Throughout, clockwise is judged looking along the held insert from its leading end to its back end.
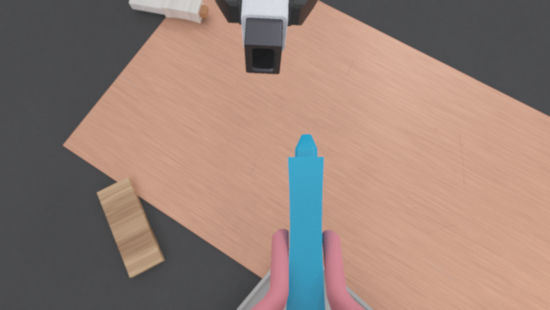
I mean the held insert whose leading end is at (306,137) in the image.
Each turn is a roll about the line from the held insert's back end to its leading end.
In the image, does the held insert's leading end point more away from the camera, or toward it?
Away
